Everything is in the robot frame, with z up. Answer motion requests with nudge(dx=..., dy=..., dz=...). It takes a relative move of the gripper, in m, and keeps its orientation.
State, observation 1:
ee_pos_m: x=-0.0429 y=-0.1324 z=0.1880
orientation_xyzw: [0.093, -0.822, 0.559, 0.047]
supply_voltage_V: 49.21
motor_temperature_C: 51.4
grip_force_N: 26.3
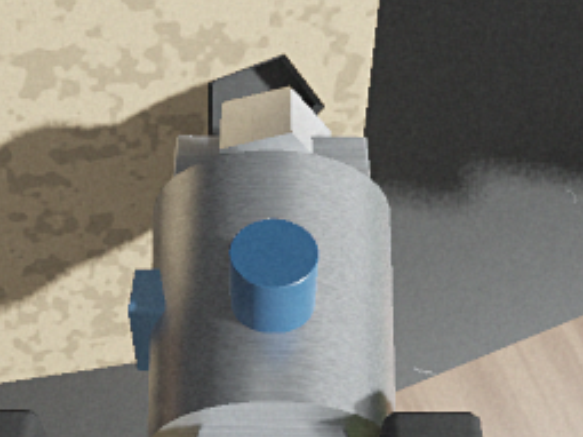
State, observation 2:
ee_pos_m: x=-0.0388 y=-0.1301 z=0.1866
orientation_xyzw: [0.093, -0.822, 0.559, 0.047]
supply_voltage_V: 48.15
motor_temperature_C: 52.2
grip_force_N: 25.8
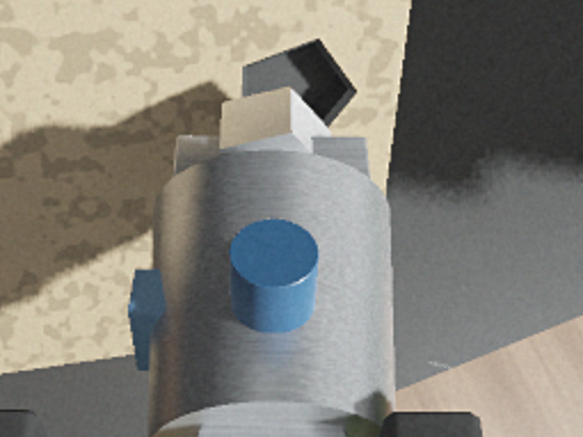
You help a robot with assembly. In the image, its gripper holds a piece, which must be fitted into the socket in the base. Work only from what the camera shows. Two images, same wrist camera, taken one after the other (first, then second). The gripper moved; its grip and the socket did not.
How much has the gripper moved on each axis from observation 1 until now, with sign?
x=0.0041 y=0.0023 z=-0.0014

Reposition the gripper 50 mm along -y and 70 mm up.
nudge(dx=0.0000, dy=-0.0500, dz=0.0700)
